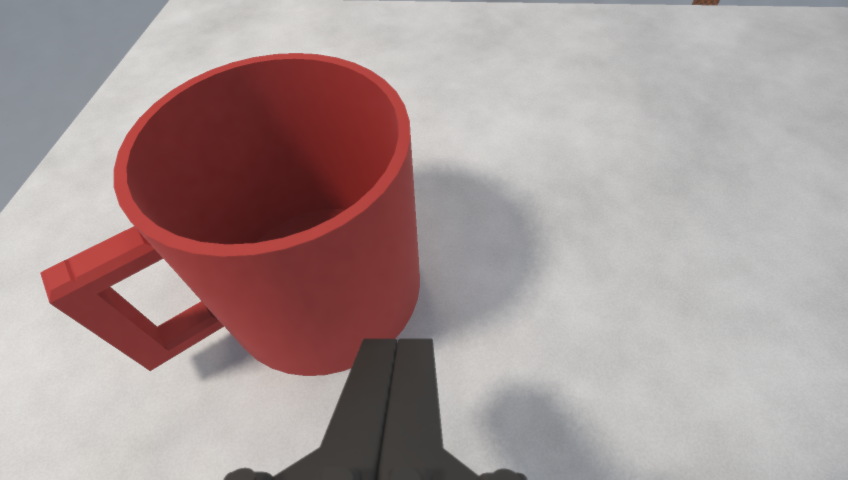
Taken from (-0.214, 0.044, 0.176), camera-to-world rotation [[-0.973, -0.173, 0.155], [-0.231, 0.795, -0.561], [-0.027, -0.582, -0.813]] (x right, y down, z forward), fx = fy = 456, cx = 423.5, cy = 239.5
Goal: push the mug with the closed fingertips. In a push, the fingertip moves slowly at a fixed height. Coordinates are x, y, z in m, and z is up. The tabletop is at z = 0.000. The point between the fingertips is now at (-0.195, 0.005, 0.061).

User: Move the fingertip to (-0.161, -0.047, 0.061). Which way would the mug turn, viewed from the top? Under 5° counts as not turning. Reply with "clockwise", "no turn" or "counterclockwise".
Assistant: counterclockwise

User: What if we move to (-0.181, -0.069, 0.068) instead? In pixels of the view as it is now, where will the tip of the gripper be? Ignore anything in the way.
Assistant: (415, 145)

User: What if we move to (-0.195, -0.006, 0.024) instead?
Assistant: (414, 374)

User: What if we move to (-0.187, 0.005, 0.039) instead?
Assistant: (380, 386)

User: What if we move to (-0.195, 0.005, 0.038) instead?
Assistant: (403, 392)
